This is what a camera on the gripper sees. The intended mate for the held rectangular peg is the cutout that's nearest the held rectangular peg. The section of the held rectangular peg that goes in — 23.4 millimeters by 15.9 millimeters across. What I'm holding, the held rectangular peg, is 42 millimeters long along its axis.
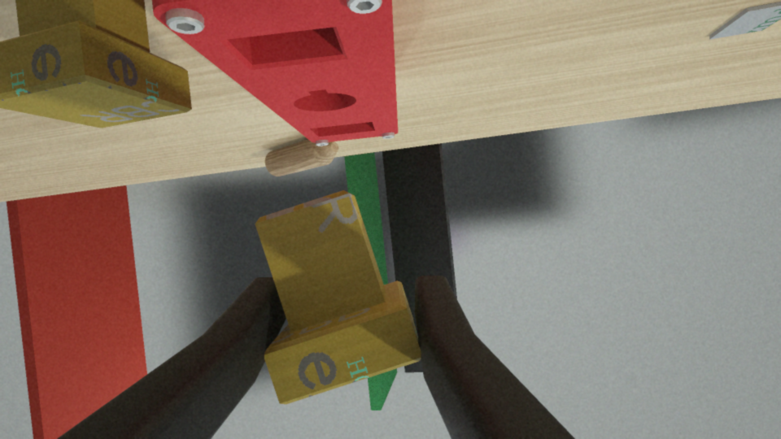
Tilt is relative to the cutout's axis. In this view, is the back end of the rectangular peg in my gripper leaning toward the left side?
No
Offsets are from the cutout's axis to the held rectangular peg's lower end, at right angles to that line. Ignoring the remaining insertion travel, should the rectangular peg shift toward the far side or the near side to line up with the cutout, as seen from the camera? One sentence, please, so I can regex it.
It should shift toward the near side.
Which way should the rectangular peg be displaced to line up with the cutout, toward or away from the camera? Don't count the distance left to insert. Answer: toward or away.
toward
